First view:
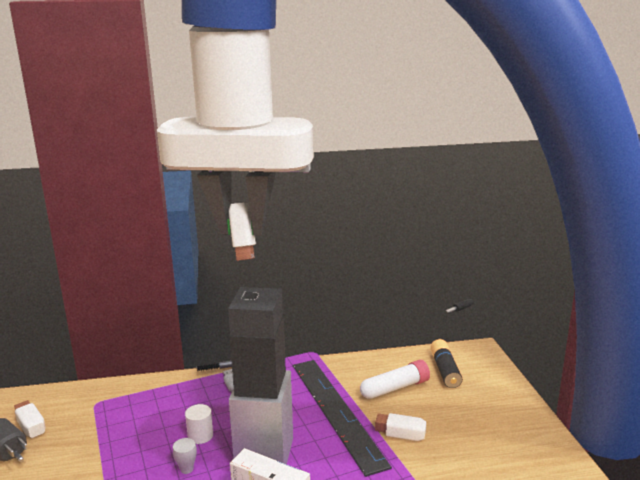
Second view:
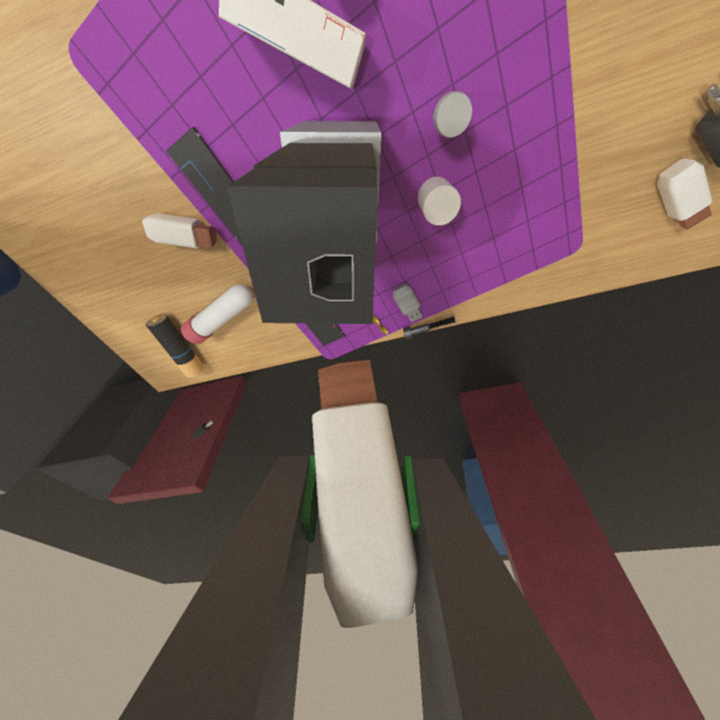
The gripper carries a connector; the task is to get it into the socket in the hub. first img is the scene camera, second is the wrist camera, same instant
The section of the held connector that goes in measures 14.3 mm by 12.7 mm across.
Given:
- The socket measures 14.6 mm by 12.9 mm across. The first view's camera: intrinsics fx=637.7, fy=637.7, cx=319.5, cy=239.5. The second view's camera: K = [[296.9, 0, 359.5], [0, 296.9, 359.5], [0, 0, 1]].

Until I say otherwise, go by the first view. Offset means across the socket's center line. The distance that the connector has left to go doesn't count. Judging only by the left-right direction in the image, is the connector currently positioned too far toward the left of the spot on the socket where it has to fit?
Yes
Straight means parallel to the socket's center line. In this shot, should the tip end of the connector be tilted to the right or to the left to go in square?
It should be tilted to the left.
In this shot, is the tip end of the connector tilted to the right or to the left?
It's tilted to the right.
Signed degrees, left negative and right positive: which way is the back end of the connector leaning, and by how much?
-3.4°
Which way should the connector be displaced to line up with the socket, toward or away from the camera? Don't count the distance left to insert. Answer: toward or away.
toward
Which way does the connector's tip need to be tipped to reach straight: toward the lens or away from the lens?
Away from the lens, by 21.6°.
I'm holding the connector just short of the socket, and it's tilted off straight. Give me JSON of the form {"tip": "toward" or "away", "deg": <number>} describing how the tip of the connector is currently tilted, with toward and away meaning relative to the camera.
{"tip": "toward", "deg": 21.6}
